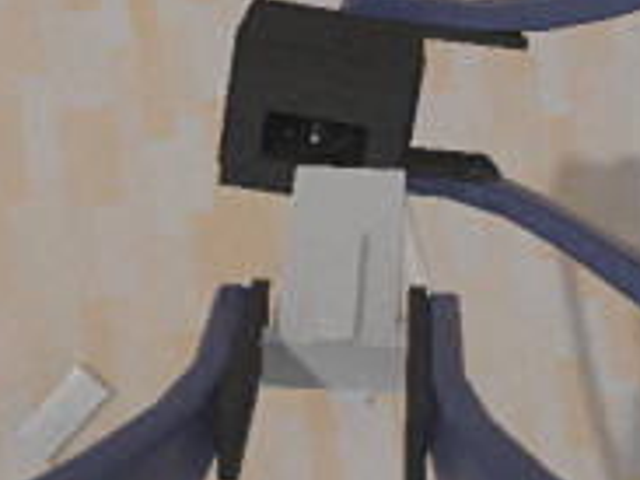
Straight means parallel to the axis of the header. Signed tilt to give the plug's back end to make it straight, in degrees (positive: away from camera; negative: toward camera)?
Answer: -18°
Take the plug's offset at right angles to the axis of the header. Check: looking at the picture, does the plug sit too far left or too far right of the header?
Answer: Too far right
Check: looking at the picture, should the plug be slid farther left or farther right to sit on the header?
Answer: Farther left
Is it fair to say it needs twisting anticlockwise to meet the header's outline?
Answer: No
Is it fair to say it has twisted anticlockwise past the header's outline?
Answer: Yes
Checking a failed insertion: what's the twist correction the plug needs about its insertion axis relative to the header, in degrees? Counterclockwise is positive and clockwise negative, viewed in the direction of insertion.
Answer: -7°
